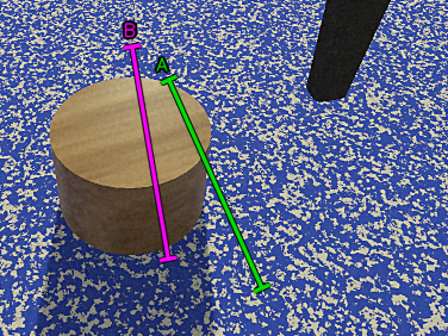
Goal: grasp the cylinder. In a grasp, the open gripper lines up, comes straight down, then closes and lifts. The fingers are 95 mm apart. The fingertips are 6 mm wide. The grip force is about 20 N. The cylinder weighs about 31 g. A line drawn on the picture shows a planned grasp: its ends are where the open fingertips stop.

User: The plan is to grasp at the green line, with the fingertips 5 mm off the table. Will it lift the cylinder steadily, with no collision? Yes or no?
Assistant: No
